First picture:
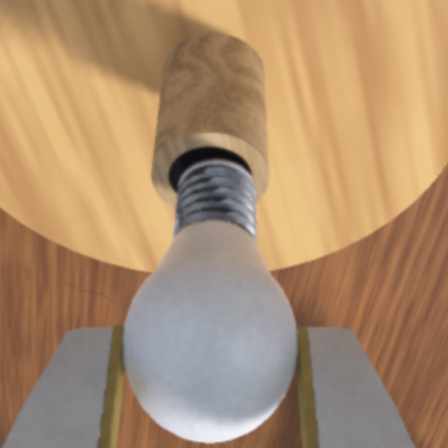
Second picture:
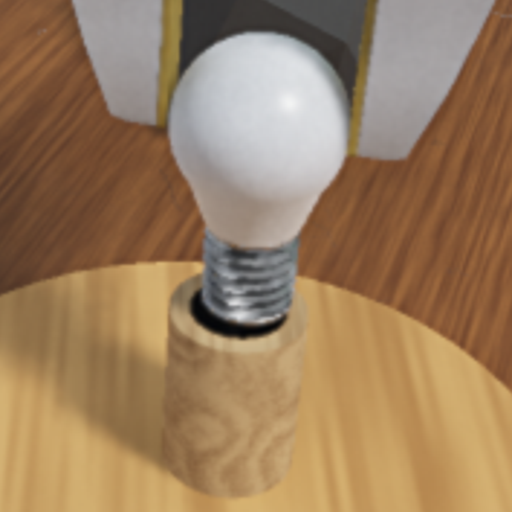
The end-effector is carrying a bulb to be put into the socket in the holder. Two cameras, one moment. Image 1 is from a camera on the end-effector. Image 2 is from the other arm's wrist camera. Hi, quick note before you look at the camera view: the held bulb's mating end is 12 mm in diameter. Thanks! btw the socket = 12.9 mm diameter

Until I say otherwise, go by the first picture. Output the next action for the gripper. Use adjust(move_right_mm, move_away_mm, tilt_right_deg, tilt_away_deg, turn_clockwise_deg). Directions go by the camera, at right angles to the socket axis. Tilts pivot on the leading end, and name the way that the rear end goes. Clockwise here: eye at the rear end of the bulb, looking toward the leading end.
adjust(-1.1, 0.1, 1, 0, 0)
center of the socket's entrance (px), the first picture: [210, 177]
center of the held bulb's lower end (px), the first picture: [217, 185]
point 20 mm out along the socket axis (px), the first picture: [206, 290]
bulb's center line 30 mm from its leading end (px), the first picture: [208, 375]
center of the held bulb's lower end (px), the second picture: [247, 298]
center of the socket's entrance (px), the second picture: [238, 308]
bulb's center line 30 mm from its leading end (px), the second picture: [261, 90]
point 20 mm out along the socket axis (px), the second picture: [249, 176]
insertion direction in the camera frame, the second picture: [-0.02, 0.83, 0.56]
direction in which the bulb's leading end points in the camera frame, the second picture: [-0.01, 0.84, 0.55]
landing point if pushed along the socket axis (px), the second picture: [246, 309]
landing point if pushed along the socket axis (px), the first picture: [217, 177]

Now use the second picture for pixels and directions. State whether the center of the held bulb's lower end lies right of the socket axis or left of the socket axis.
right
